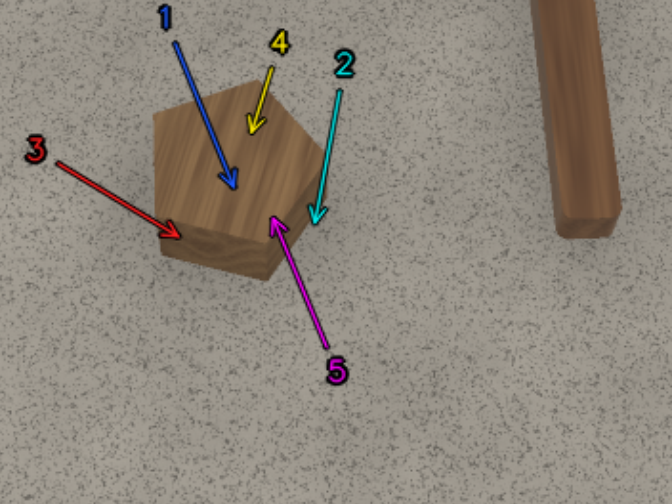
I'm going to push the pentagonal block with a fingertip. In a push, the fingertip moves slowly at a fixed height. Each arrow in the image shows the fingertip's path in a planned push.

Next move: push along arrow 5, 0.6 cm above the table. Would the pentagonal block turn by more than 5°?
Yes.
